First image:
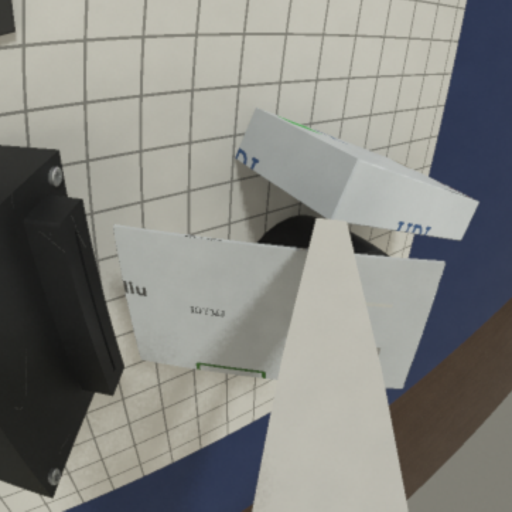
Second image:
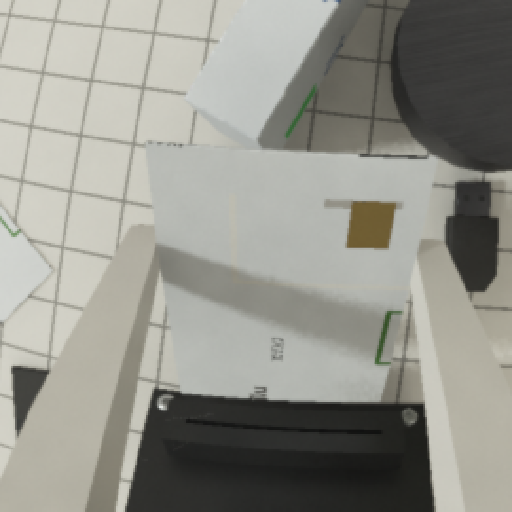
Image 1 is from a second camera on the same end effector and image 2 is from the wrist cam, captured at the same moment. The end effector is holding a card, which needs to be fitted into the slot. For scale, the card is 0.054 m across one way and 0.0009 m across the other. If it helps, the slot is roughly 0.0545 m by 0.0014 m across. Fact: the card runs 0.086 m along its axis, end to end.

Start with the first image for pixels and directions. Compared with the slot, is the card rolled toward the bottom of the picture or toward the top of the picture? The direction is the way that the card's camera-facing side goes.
down
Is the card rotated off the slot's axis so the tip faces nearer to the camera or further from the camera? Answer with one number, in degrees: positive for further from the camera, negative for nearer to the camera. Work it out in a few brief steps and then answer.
If it were straight, the card would be seen about 69° from end-on
It's seen about 70° from end-on
Its rear end leans 70 - 69 = 1° further from the camera, so its tip points nearer to the camera
=> -1
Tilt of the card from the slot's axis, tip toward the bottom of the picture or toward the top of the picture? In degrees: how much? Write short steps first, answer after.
Tip at (127, 300)
50 mm back along its center line: (296, 324)
If it were straight, that would be at (297, 319)
The difference has a component of 4.6 px toward the bottom of the picture
At about 3.53 px/mm, that's 4.6 / 3.53 = 1.3 mm
Its rear end leans asin(1.3 / 50) = 1° that way, so its tip points toward the top of the picture
=> 1° up
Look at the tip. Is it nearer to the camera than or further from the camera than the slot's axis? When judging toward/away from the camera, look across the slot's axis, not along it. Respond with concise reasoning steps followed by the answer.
The first image: tip at (127, 300), slot at (95, 309)
The second image: tip at (280, 399), slot at (283, 428)
Let g be the gap along the axis, d the offset away from the first image's camera, and s the offset downward in the first image
s ≈ -4.1 mm
In the first image it looks 9.0 mm out along the axis: 0.91 g + 0.42 d + 0.01 s = 9.0
In the second image it looks -0.5 mm across the axis (right is positive): 0.77 d + 0.64 s = -0.5
Solving: g = 8.7 mm, d = 2.8 mm
=> further
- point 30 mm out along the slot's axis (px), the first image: (192, 323)
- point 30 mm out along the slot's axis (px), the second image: (281, 372)
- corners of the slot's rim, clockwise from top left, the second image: (189, 418), (378, 430), (378, 434), (188, 422)
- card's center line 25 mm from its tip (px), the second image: (282, 348)
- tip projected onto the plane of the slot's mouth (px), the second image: (281, 414)
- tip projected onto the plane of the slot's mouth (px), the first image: (101, 296)
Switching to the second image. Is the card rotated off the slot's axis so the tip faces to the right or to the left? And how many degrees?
2° left
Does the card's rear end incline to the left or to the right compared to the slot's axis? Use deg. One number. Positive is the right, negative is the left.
+2
